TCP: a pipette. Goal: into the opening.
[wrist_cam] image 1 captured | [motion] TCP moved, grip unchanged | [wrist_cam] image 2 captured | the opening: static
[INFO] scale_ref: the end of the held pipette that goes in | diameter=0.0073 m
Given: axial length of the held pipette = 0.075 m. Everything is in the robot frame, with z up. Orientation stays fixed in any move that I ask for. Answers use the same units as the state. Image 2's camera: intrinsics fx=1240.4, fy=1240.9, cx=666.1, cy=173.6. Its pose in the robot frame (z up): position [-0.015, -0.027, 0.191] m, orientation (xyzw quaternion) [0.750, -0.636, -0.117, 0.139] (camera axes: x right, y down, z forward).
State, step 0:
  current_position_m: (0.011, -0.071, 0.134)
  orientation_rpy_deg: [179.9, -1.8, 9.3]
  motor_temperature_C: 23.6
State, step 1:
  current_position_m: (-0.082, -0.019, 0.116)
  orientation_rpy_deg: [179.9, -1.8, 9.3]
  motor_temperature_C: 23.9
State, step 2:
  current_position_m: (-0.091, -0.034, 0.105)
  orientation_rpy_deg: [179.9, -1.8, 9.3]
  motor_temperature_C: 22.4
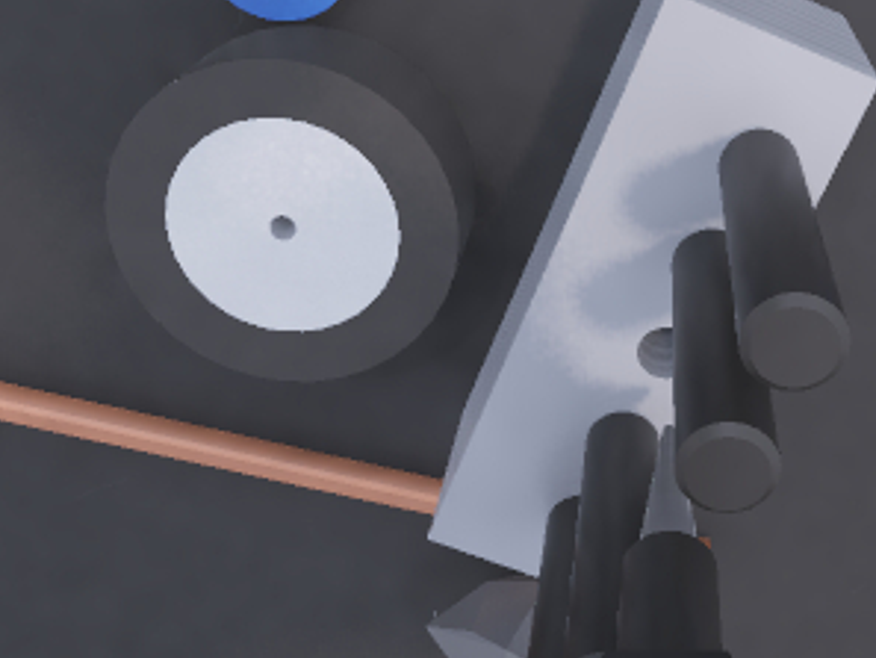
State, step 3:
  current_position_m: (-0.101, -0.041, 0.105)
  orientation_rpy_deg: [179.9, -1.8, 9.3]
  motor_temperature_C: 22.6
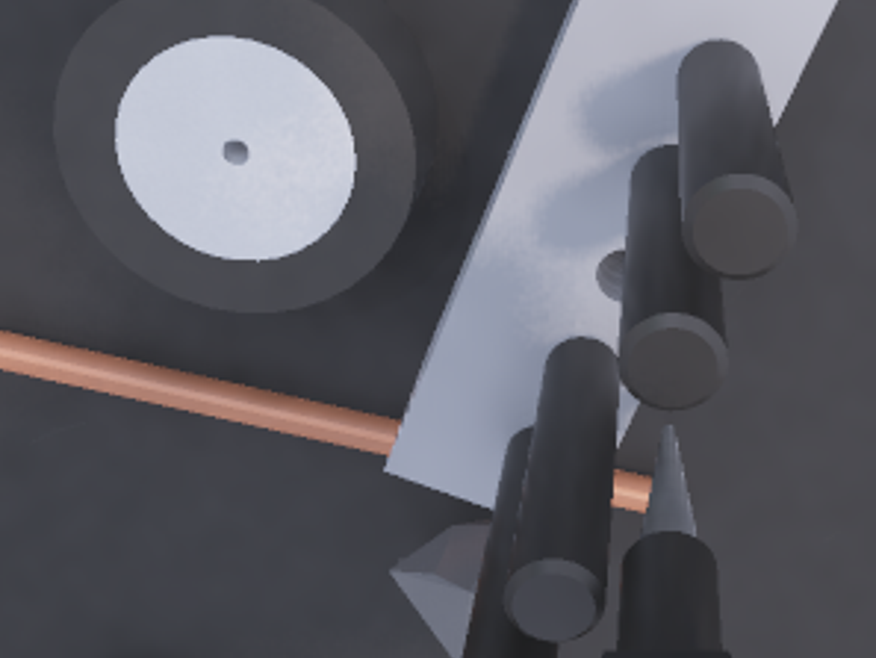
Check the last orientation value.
[179.9, -1.8, 9.3]
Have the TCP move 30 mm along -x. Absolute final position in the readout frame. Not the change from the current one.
(-0.131, -0.041, 0.105)
